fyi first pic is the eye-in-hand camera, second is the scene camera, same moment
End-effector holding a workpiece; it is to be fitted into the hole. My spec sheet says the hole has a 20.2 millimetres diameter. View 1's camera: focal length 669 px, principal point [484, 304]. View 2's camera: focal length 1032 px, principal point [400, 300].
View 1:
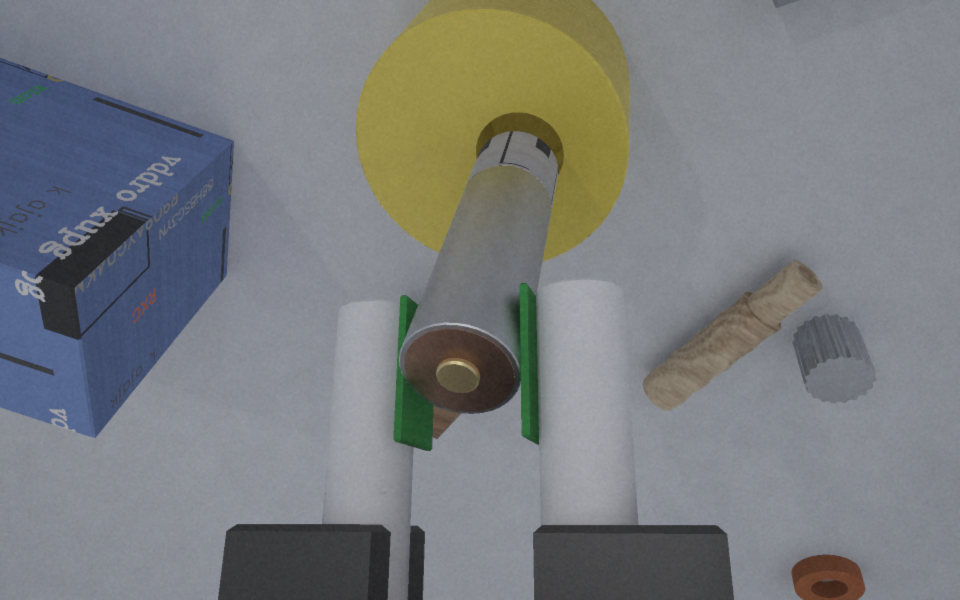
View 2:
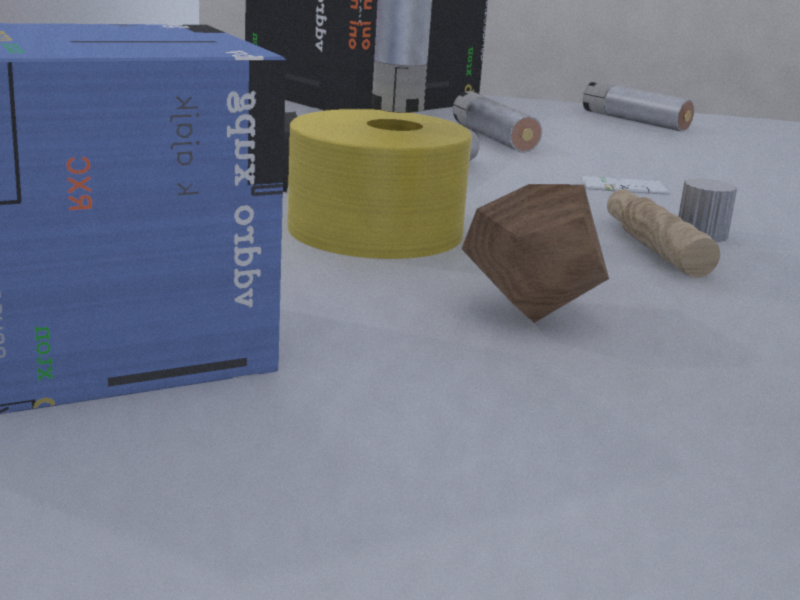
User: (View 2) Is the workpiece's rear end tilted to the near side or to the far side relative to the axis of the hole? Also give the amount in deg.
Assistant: far side, 0.1 degrees
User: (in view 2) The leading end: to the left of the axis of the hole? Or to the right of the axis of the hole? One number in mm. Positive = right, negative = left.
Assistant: 0.6
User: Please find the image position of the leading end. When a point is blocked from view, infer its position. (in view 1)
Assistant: [517, 169]
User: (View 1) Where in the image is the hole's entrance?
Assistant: [519, 154]
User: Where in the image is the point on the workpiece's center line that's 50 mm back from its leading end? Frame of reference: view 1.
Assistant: [477, 309]
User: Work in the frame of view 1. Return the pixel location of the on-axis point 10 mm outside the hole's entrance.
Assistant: [513, 175]
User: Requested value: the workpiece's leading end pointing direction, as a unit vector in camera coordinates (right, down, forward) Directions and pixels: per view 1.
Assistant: [0.17, -0.61, 0.77]
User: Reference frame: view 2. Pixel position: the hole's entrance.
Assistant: [394, 124]
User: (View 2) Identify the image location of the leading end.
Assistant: [397, 108]
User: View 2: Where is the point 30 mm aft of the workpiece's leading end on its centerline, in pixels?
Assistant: [403, 20]
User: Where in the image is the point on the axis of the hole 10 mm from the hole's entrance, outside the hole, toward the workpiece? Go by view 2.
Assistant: [396, 96]
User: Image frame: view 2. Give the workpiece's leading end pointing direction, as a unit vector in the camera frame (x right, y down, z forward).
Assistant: [-0.07, 0.93, 0.36]
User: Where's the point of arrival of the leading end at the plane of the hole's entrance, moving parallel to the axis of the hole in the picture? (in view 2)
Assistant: [396, 125]
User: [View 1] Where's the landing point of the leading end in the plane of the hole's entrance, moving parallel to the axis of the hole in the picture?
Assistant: [520, 157]
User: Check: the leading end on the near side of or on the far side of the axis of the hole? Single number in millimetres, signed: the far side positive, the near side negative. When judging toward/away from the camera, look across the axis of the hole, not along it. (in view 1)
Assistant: 0.6
